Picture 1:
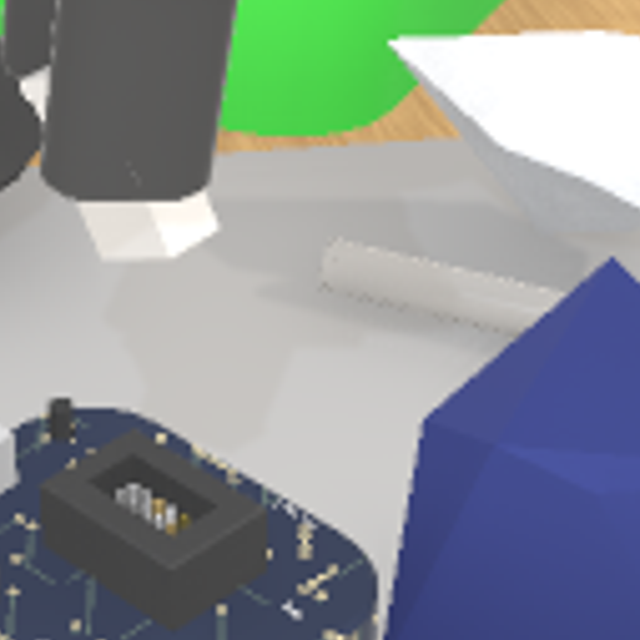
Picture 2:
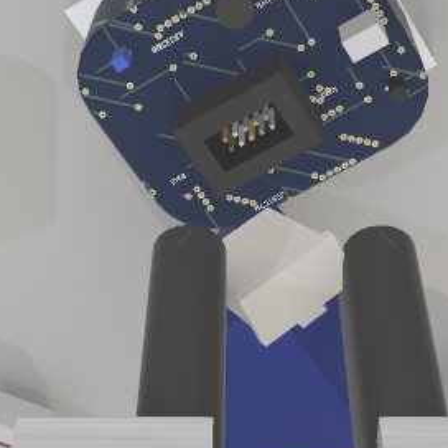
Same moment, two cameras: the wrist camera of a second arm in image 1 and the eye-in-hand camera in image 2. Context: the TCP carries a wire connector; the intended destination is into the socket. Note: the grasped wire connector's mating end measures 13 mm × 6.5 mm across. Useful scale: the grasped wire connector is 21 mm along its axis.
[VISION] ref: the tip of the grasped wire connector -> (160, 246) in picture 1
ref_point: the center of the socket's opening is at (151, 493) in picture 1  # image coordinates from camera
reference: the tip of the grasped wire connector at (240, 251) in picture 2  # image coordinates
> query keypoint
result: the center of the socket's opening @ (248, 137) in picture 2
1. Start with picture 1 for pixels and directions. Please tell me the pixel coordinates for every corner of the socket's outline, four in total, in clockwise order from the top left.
(86, 481), (132, 453), (218, 506), (171, 535)

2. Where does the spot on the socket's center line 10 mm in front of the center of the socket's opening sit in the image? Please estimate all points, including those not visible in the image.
(149, 421)

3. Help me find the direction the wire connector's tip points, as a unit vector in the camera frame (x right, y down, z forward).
[0.41, 0.87, 0.27]

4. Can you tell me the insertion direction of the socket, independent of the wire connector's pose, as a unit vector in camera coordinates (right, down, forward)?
[0.08, 0.79, 0.61]

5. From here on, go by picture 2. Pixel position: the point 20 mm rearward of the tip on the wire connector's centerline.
(297, 288)

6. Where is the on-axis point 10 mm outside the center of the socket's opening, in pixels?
(248, 166)

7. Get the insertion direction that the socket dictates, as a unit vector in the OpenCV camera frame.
[-0.01, -0.42, 0.91]

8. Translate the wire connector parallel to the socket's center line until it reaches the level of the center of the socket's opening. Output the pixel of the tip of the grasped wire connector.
(241, 145)

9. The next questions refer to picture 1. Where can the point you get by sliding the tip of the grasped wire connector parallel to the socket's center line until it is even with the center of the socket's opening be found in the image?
(166, 498)

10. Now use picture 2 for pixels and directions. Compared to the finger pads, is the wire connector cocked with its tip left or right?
left

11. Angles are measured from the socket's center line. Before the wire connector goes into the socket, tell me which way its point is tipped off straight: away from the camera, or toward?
Away

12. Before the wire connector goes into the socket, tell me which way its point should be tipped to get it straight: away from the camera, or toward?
Toward

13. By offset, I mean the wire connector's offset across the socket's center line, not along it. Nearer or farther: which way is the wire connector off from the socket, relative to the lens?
Farther

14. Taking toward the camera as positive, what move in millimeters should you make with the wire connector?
1.4 mm

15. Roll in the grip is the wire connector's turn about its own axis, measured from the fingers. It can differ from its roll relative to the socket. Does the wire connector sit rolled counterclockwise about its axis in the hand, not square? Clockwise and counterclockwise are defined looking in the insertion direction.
yes

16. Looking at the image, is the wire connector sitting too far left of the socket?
Yes

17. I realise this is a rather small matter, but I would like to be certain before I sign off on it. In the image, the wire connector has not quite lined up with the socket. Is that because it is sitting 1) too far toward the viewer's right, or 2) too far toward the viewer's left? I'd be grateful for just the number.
2

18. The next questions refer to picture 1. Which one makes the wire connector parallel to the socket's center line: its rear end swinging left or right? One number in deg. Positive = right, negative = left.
21.1

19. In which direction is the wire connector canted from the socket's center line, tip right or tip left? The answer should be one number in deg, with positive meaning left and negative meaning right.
-21.1
